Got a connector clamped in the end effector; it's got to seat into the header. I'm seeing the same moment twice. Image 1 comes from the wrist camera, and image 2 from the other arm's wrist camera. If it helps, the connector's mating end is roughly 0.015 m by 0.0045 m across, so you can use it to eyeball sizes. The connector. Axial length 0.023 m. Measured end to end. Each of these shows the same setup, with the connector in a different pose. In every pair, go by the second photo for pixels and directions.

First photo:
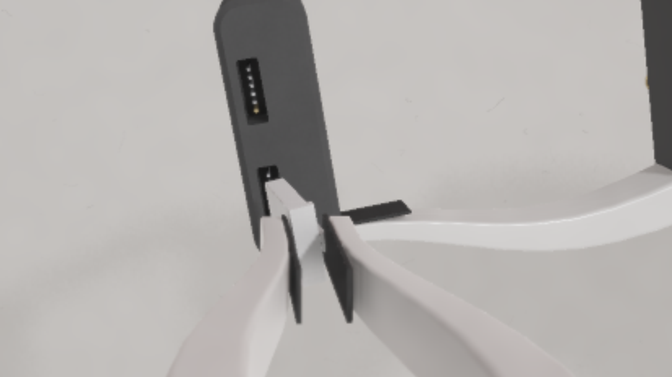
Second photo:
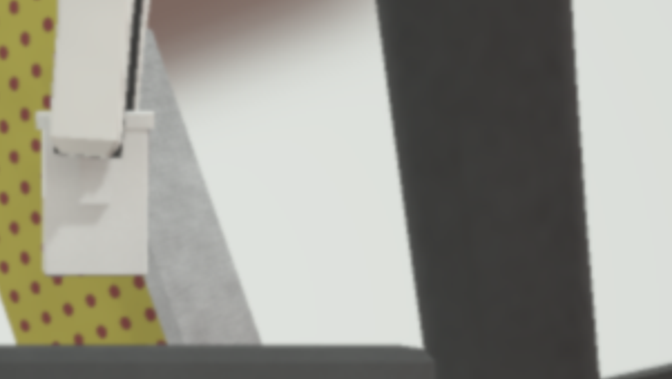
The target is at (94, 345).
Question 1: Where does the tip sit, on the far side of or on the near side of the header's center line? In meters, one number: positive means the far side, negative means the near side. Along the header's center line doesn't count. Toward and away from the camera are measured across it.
-0.0017
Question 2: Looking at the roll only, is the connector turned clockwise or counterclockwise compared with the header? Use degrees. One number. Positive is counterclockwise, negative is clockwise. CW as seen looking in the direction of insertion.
0
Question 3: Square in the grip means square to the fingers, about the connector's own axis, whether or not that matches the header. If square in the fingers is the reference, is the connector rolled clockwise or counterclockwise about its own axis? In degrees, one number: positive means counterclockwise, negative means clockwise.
10
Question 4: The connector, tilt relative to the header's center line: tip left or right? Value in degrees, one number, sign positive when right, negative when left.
0
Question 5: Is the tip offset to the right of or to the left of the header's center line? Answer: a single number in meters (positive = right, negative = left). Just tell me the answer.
0.0001
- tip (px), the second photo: (95, 272)

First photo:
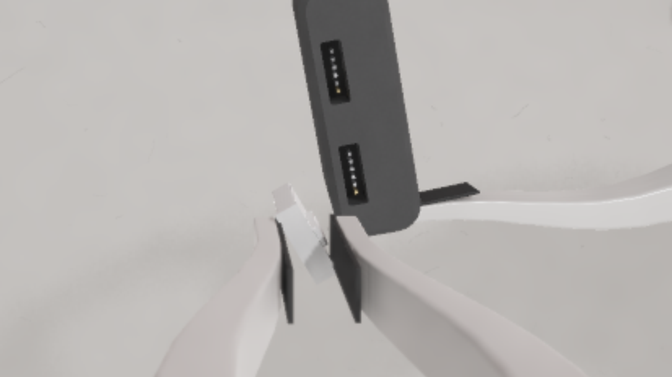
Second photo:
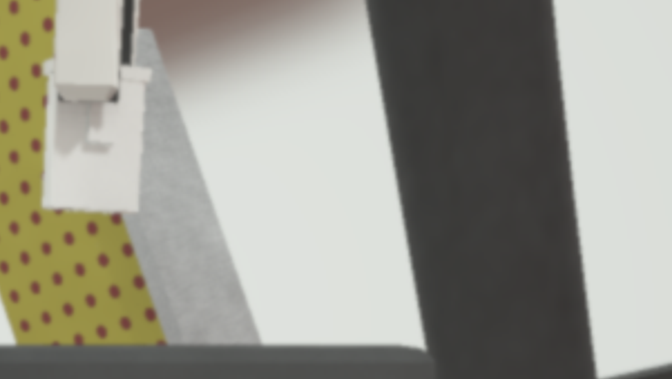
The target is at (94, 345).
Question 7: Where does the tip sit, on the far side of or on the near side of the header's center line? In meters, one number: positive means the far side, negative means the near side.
0.0153
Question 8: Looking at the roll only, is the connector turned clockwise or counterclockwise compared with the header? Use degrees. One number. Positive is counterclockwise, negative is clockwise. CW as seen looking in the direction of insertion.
20
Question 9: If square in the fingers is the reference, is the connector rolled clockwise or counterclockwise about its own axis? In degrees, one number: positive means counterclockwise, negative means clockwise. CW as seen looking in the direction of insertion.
30
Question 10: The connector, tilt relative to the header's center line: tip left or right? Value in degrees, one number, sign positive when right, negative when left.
-3
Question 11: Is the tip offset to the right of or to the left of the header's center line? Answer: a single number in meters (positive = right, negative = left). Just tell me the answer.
-0.0007
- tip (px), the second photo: (90, 211)
